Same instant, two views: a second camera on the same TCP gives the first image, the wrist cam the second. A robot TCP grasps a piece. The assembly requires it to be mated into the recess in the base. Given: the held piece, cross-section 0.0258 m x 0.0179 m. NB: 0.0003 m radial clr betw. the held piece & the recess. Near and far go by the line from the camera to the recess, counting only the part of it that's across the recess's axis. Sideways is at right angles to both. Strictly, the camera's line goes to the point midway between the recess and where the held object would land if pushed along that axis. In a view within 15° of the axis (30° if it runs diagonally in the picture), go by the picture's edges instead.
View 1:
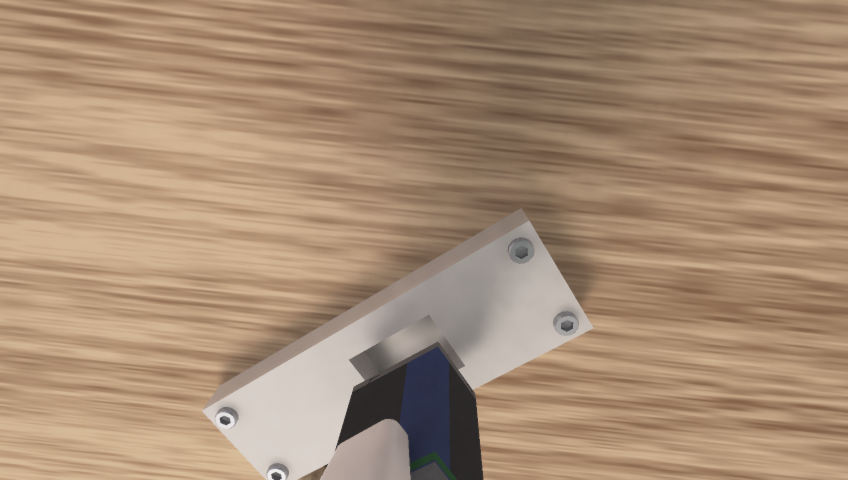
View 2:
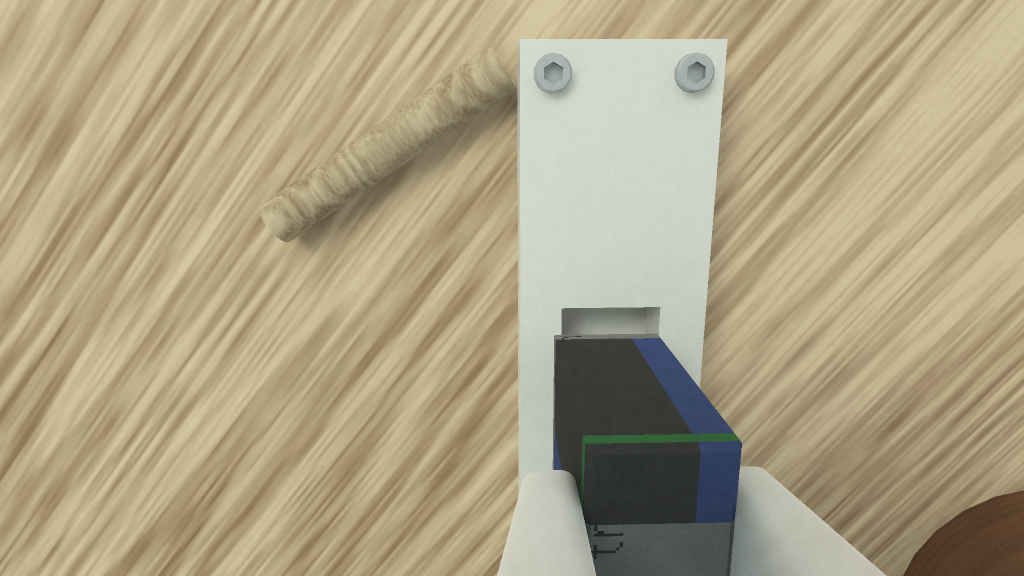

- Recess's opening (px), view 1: (406, 362)
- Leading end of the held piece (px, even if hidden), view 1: (414, 388)
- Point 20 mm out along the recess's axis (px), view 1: (401, 409)
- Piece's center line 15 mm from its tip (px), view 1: (410, 428)
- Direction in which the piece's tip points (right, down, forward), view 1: [0.05, -0.34, 0.94]
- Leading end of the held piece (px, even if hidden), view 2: (602, 401)
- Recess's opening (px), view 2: (608, 373)
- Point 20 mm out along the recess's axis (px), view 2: (629, 421)
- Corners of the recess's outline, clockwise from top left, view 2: (561, 308), (660, 307), (652, 434), (559, 435)
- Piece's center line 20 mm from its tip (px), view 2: (624, 457)
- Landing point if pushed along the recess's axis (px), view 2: (594, 379)
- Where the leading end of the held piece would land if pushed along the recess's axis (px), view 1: (416, 367)
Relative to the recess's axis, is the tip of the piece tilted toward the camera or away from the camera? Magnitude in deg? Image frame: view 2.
1 degree away
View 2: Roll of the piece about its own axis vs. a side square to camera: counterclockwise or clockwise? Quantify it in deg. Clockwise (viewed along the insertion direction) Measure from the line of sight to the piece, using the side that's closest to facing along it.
21 degrees clockwise
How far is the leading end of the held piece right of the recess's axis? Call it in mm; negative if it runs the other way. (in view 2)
-3.0
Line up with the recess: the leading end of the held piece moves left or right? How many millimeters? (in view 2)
3.0 mm right
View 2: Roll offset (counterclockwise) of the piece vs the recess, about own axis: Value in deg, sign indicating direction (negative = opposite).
0
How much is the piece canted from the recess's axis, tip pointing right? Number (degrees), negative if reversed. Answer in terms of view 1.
1
